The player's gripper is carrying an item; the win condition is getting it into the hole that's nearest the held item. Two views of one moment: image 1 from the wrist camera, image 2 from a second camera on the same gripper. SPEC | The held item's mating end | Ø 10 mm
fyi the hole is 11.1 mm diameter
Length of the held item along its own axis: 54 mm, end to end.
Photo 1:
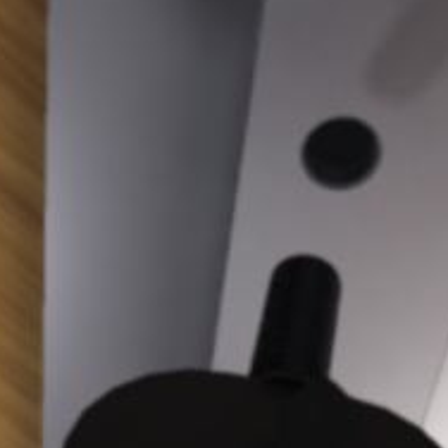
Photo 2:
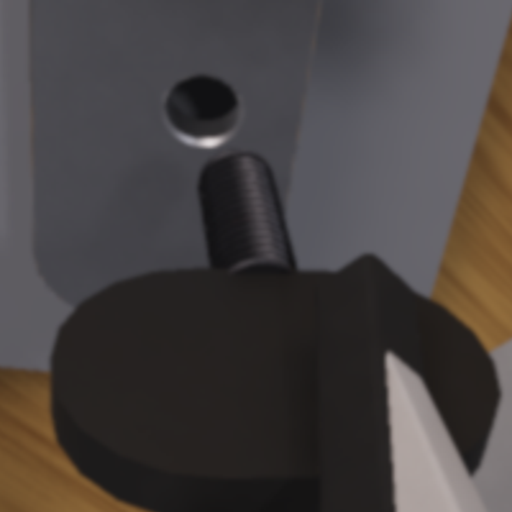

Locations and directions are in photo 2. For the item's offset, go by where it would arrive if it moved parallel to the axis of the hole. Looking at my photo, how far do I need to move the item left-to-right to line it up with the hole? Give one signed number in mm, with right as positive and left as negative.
-5.4 mm

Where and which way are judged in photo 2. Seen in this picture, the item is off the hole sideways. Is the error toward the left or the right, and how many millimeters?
Toward the right, 5.4 mm

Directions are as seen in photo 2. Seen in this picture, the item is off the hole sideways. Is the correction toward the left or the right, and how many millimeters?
Toward the left, 5.4 mm

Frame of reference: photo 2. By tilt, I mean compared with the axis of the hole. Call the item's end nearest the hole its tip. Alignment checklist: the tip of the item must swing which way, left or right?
right

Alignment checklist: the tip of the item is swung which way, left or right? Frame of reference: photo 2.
left

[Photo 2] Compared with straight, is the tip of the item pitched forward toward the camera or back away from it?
The tip is pitched back away from the camera.

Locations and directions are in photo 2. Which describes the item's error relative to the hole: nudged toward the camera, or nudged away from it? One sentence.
It's nudged toward the camera.

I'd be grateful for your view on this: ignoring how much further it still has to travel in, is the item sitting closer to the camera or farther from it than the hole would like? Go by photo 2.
closer

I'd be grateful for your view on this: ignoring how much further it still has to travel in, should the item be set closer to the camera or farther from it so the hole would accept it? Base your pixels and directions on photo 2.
farther
